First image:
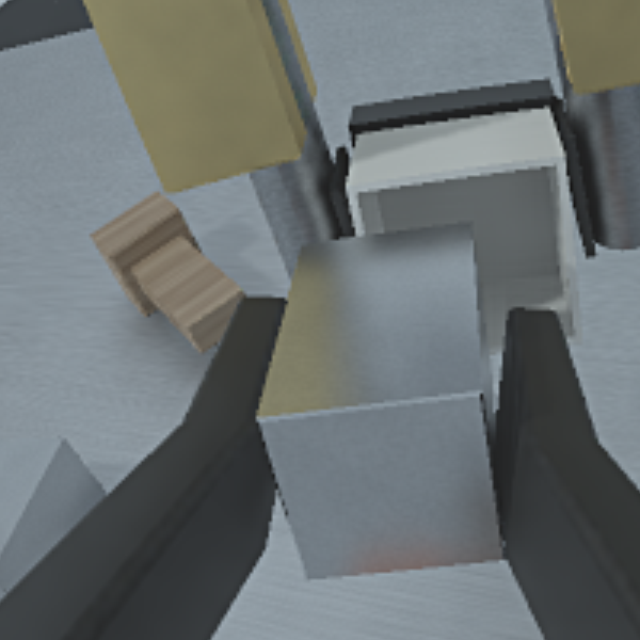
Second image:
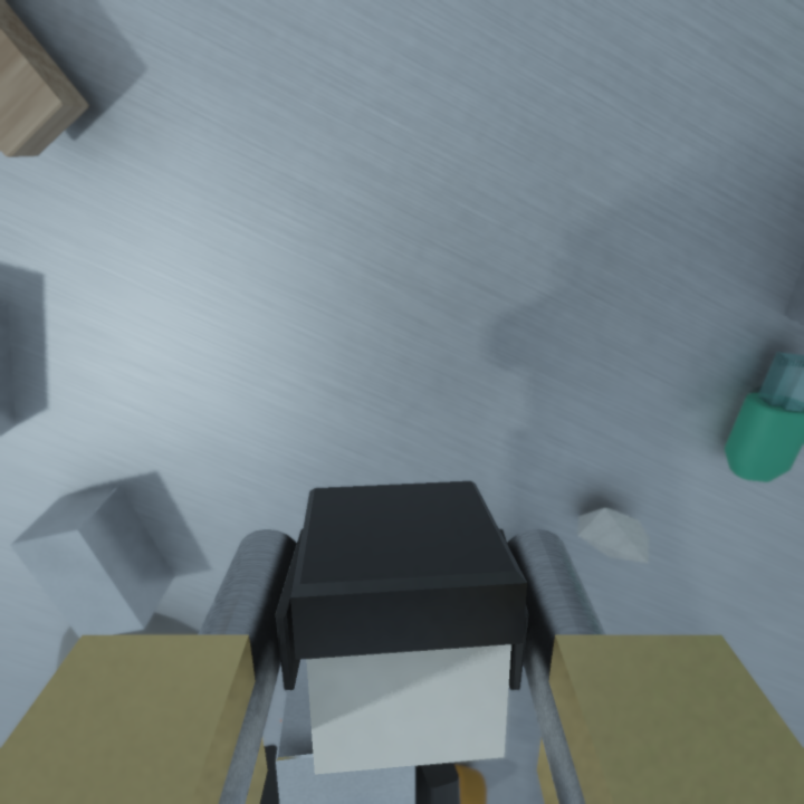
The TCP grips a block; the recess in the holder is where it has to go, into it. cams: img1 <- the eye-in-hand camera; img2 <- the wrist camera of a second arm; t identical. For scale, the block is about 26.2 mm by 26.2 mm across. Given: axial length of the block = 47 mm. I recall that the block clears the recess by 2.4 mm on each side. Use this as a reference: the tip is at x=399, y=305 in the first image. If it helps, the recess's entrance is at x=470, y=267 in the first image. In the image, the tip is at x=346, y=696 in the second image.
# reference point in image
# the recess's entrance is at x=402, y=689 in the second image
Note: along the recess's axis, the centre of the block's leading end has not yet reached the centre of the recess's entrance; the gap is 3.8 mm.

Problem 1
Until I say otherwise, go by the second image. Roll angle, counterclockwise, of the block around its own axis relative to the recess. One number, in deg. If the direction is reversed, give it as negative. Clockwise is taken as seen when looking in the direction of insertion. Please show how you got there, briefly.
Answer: Across its tip, its midline runs from x=283, y=702 to x=407, y=691
Matched to the recess, that would run from x=283, y=701 to x=407, y=691
So it's rolled about 1° clockwise
Answer: -1
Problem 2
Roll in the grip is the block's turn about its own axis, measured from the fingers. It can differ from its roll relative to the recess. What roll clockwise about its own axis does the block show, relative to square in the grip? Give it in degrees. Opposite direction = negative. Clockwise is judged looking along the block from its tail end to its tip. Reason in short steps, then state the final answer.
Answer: Across its tip, its midline runs from x=283, y=702 to x=407, y=691
Square in the fingers, that would run from x=283, y=712 to x=404, y=681
So it's rolled about 11° counterclockwise
Answer: -11
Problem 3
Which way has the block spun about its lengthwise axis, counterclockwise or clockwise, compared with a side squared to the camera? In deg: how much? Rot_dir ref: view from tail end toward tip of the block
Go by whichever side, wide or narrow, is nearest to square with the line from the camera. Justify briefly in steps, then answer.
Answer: Across its tip, its midline runs from x=283, y=702 to x=407, y=691
Square to the camera, that would run from x=283, y=703 to x=406, y=689
So it's rolled about 2° counterclockwise
Answer: counterclockwise, 2°
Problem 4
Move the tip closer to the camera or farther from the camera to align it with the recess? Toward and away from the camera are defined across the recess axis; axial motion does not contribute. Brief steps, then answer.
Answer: The second image: tip at x=346, y=696, recess at x=402, y=689
The first image: tip at x=399, y=305, recess at x=470, y=267
Let g be the gap along the axis, d the offset away from the second image's camera, and s the offset to the right in the second image
s ≈ -11.8 mm
In the second image it looks 1.1 mm out along the axis: 0.71 g - 0.7 d - 0.05 s = 1.1
In the first image it looks 5.4 mm out along the axis: 0.45 g + 0.89 d - 0.09 s = 5.4
Solving: g = 3.7 mm, d = 3.0 mm
Answer: closer
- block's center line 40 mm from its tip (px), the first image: x=389, y=461
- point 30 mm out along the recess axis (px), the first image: x=475, y=368
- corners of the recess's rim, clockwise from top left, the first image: x=356, y=193, x=556, y=165, x=574, y=337, x=391, y=361
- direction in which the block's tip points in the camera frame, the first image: [0.00, -0.60, 0.80]
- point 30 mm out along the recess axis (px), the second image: x=403, y=798
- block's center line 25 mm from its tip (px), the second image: x=350, y=785
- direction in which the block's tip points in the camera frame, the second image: [-0.01, -0.96, -0.28]
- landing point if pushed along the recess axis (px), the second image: x=345, y=682
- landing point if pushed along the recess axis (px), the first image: x=400, y=294
